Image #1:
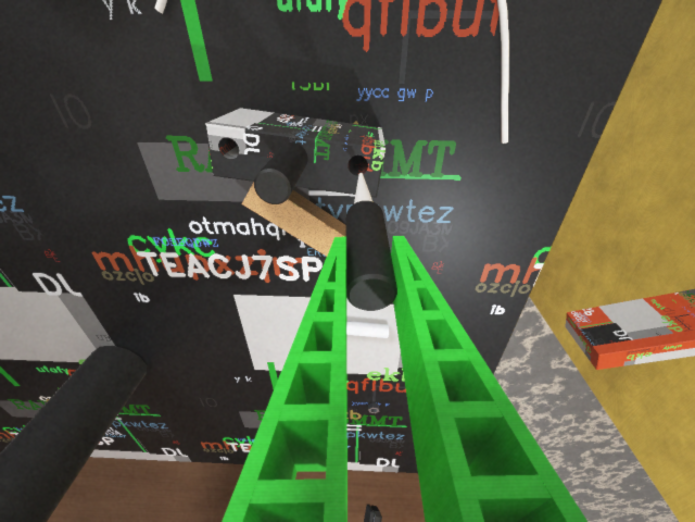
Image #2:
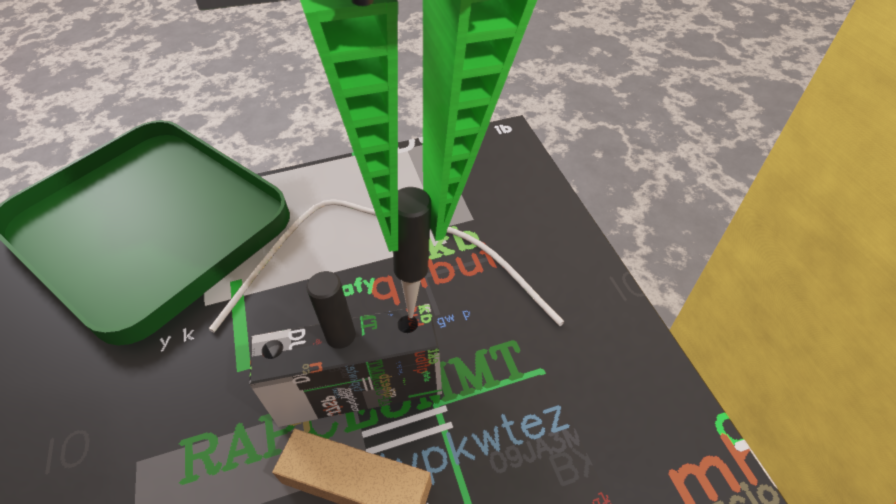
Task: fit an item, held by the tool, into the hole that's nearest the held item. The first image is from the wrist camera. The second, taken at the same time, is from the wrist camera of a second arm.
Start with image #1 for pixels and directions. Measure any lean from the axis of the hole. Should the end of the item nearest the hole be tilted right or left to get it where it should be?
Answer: right
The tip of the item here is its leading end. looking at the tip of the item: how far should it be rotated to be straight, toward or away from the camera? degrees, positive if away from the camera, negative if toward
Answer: +4.4°
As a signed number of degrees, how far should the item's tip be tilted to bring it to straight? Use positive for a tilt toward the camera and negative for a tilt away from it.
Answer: -4.4°
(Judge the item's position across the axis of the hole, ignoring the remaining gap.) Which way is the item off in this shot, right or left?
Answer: It's off to the right.
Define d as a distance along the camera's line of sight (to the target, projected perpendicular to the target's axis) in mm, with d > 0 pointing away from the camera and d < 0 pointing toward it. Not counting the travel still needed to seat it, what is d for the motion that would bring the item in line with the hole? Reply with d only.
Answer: -1.9
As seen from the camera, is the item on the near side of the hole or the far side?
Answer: far
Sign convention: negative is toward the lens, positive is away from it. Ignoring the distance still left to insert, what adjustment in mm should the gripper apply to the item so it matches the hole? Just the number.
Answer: -1.9
